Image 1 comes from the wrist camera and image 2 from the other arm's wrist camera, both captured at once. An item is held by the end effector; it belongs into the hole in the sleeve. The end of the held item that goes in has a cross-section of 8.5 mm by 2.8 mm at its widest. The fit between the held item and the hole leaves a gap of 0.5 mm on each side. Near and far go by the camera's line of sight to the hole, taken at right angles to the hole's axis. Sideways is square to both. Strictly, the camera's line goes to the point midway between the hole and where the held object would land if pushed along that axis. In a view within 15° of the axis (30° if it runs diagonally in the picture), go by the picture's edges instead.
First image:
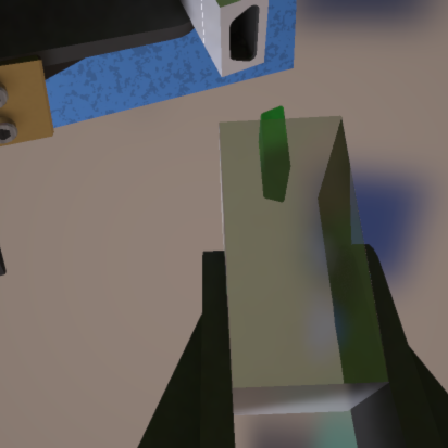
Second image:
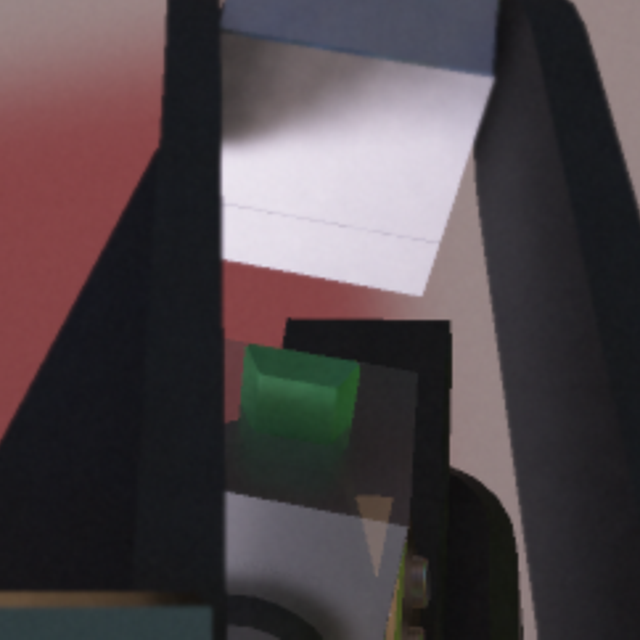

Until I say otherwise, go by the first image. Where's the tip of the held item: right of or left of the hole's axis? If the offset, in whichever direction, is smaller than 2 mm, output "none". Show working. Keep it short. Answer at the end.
Tip at [269, 127], hole at [243, 37]
Gap along the axis ≈ 15.9 mm
Pushed straight in, it lands at [223, 45]
Its miss has a component of 21.7 px left
Scale that way ≈ 7.16 px/mm
Offset = 21.7 / 7.16 = 3.0 mm
So: Left
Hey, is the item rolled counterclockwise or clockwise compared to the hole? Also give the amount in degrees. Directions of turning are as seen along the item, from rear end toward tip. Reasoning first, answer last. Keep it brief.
Across its tip, its midline runs from [259, 127] to [280, 126]
Matched to the hole, that would run from [259, 127] to [280, 126]
So it's rolled about 0°
So: 0°
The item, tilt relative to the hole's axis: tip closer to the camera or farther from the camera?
Farther
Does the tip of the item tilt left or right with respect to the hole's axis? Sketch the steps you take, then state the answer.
Tip at [269, 127]
30 mm back along its center line: [292, 348]
If it were straight, that would be at [384, 329]
The difference has a component of 85.5 px left
At about 9.2 px/mm, that's 85.5 / 9.2 = 9.3 mm
Its rear end leans asin(9.3 / 30) = 18° that way, so its tip points right
So: Right
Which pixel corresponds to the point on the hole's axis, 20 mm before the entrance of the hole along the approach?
[305, 141]
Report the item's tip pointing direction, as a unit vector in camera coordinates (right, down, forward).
[-0.03, -0.91, 0.42]
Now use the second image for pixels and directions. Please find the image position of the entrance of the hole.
[325, 224]
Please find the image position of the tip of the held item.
[300, 366]
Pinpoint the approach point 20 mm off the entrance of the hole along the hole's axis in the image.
[305, 346]
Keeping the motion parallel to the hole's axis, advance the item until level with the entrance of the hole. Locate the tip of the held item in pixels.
[315, 270]
